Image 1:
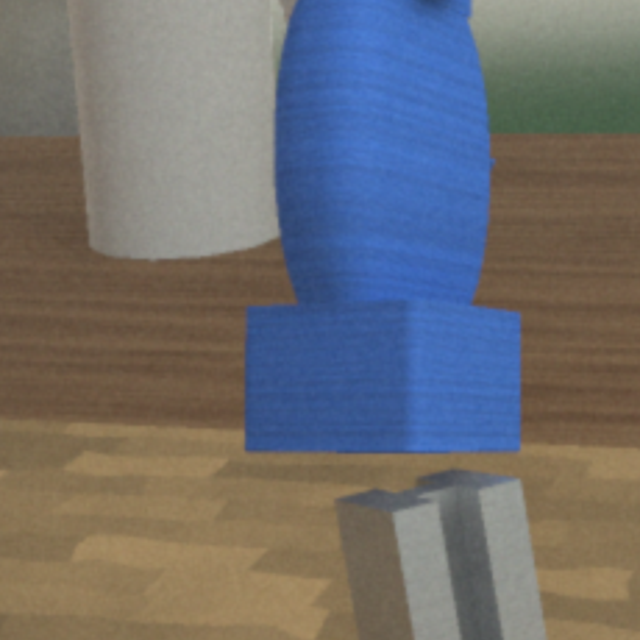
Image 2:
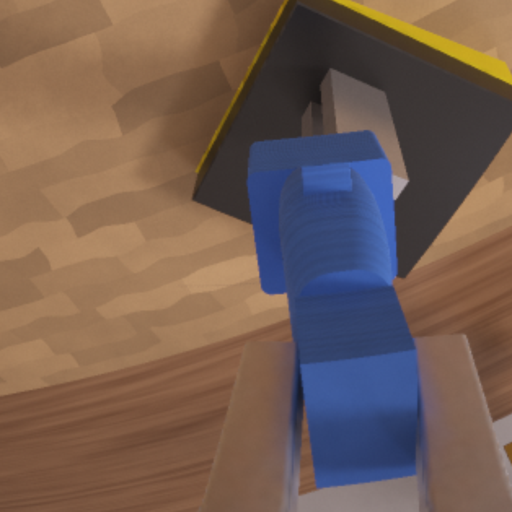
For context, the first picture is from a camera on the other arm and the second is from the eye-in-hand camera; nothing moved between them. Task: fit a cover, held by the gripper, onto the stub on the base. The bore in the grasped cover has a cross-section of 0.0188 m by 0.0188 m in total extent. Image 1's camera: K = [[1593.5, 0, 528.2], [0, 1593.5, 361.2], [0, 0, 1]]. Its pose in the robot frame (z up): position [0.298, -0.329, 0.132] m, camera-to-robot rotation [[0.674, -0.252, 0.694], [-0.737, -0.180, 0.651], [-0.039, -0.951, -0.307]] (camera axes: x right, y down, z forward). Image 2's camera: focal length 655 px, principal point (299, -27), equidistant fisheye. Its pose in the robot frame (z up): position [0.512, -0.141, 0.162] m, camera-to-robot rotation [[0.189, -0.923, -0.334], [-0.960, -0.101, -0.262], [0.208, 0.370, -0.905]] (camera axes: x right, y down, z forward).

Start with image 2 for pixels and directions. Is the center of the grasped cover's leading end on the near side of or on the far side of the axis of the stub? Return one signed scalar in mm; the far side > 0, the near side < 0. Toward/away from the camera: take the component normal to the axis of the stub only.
-4.7

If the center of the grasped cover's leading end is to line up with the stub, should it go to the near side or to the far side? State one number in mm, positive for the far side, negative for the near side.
4.7

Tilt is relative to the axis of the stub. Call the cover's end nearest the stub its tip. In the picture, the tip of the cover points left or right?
left

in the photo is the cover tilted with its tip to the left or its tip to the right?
left

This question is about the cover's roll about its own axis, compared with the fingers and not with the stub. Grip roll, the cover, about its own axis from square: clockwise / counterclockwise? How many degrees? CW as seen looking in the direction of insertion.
counterclockwise, 2 deg

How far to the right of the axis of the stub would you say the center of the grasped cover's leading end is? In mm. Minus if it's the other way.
-8.1

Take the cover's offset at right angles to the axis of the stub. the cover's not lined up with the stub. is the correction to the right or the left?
to the right

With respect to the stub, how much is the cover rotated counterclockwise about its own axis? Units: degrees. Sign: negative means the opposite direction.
32

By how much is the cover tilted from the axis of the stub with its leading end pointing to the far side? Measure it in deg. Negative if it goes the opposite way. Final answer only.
12

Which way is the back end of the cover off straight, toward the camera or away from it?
Toward the camera, by 12°.
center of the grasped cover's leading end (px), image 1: (385, 452)
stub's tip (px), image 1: (425, 489)
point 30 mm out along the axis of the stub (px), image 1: (384, 249)
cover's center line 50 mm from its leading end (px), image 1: (387, 66)
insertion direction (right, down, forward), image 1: [0.16, 0.98, 0.11]
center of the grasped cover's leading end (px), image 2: (317, 193)
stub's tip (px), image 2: (355, 196)
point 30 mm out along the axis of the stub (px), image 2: (367, 288)
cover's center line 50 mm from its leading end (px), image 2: (343, 323)
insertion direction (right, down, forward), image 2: [0.00, -0.28, 0.96]
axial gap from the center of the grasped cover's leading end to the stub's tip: 4.1 mm
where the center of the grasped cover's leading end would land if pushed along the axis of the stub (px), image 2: (317, 182)
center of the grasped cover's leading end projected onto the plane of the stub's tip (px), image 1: (391, 483)
